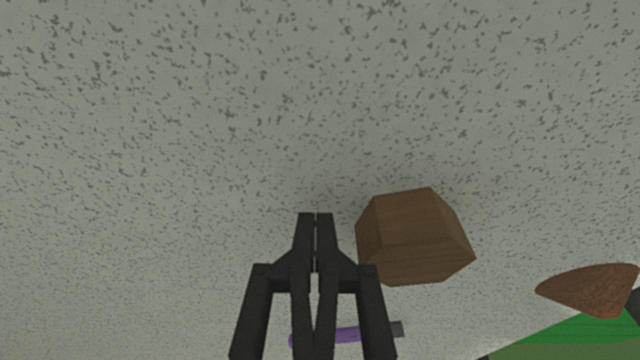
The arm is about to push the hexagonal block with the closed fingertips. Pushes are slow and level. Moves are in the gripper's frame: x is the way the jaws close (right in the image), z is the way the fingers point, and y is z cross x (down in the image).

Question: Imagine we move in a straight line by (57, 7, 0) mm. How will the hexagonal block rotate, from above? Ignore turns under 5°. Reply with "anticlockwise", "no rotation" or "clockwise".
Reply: clockwise

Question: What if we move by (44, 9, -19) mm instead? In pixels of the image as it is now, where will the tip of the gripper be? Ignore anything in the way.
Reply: (404, 265)

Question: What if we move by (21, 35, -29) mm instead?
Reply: (353, 305)
